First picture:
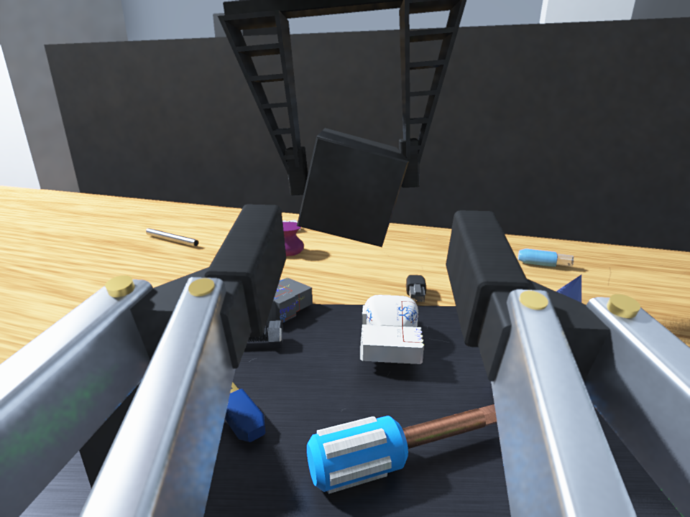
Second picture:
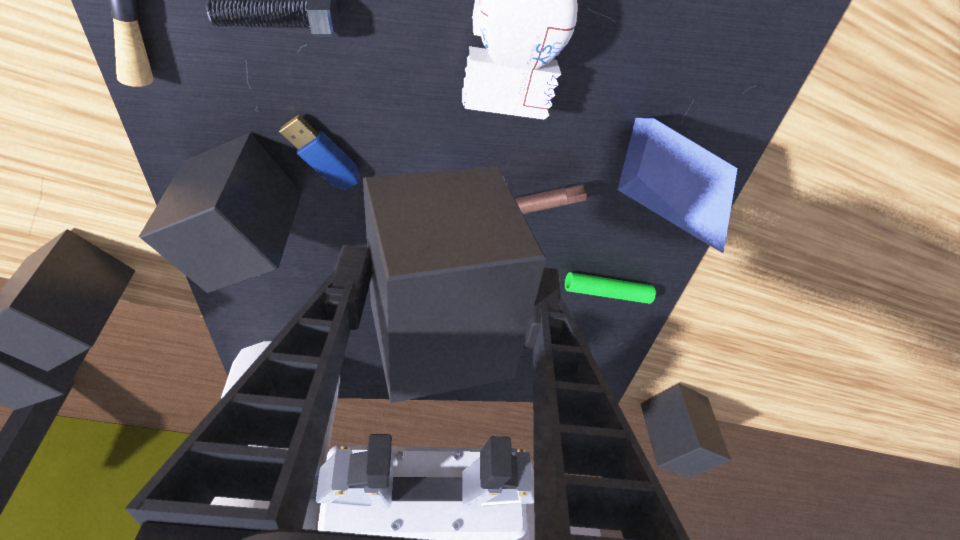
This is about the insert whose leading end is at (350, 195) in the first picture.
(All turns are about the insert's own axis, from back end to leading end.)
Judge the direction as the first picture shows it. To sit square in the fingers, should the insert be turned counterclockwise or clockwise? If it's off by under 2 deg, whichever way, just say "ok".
counterclockwise
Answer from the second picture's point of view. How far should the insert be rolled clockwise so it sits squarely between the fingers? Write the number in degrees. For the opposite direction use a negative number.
19
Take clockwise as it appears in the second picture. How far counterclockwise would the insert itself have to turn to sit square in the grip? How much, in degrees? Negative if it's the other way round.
-19
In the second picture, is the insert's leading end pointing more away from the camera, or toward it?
away
